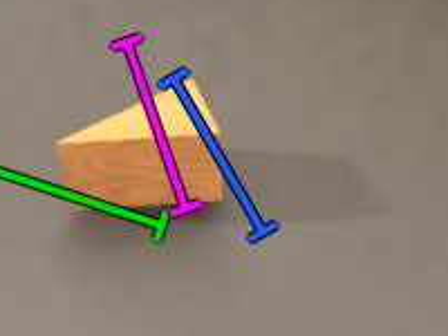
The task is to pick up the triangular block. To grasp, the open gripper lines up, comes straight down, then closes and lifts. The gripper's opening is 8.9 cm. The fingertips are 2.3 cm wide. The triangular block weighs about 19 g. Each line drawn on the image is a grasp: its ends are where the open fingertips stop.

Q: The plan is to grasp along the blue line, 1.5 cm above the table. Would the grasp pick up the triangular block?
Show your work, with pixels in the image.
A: Open fingertips: [173, 78] and [262, 232]
Way in: clear.
The fingers overlap it by 2.1 cm from their tips.
Width at the pads: 3.1 cm
Once gripped, the pads press on it head-on.
Weight: about 19 g
Center of mass: [161, 152], 1.6 cm horizontally from the middle of where it's gripped
The pads can hold that.
Answer: Yes.
